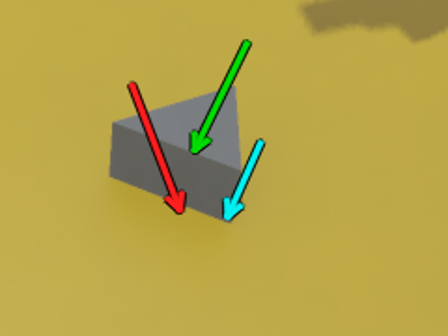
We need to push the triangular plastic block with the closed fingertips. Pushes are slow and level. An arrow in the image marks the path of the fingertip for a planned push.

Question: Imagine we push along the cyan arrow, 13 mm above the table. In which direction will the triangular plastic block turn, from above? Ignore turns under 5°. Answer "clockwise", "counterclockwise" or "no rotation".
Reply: clockwise
